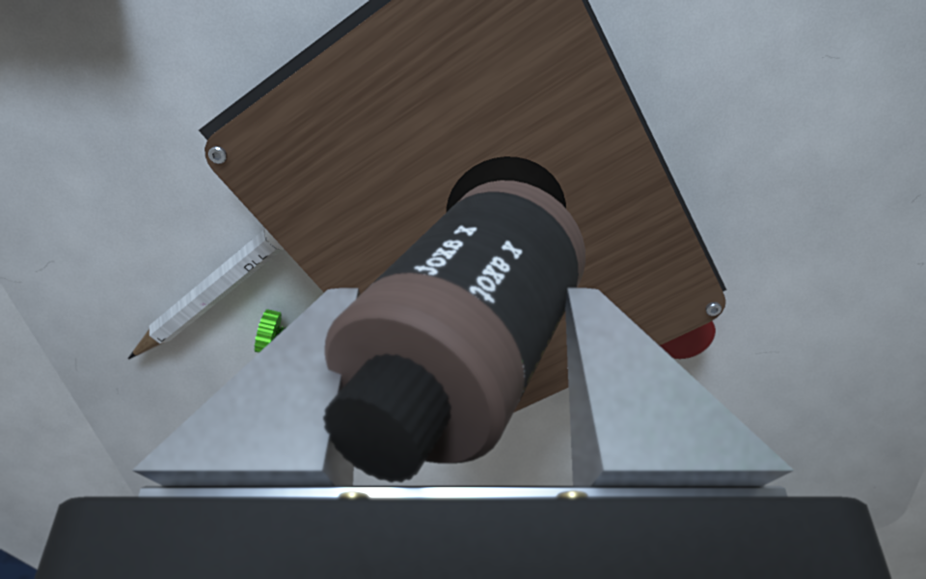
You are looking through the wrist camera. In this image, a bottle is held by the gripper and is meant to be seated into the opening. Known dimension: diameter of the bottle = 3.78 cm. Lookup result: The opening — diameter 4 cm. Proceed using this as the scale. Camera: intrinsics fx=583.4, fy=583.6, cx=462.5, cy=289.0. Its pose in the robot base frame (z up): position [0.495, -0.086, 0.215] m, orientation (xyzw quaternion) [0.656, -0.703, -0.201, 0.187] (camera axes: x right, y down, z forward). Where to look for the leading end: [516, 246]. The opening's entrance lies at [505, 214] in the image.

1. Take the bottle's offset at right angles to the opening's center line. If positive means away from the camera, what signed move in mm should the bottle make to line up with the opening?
+9.8 mm

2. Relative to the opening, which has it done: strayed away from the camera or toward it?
toward

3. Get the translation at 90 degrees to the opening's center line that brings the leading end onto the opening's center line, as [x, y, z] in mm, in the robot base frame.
[-9.9, 0.4, 0.0]

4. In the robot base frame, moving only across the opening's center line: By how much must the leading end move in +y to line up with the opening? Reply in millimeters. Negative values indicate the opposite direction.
0.4

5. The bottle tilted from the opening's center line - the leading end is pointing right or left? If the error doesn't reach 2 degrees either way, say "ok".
right

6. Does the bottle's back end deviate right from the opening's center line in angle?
no

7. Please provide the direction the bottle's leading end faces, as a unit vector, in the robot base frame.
[0.00, -0.41, -0.91]

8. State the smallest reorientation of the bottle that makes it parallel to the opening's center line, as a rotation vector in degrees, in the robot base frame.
[24, 0, 0]

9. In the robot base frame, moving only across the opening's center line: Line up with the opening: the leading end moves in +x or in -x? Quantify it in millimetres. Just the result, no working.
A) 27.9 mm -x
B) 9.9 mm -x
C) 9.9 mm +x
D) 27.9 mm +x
B

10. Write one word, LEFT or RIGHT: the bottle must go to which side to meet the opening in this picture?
LEFT

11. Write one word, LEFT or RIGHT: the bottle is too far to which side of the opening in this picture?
RIGHT
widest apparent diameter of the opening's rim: 121 px
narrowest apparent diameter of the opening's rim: 109 px
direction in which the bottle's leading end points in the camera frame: [0.41, -0.51, 0.76]
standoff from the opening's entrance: 41.3 mm
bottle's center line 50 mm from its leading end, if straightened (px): [536, 368]
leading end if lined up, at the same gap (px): [515, 278]
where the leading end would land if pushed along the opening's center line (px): [506, 186]
